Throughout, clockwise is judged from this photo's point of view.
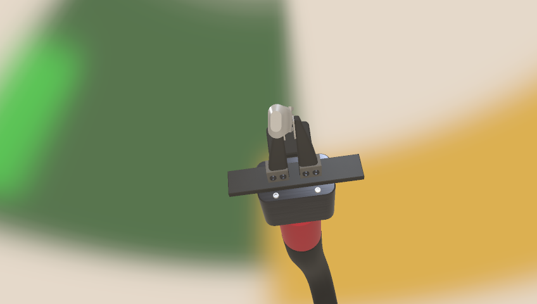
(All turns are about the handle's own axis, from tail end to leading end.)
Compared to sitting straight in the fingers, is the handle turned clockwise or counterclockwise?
Clockwise

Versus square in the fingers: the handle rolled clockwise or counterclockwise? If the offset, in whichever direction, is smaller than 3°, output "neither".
Clockwise
